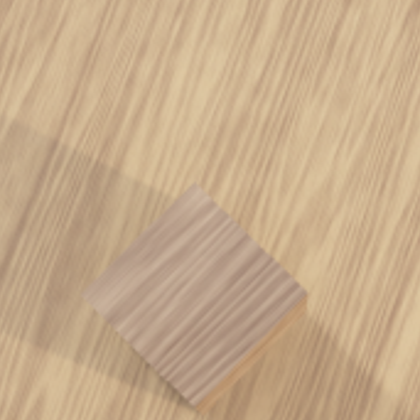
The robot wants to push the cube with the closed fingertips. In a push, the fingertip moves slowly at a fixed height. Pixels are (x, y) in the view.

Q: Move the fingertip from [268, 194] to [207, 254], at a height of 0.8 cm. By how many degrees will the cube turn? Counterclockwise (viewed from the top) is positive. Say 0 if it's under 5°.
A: 27
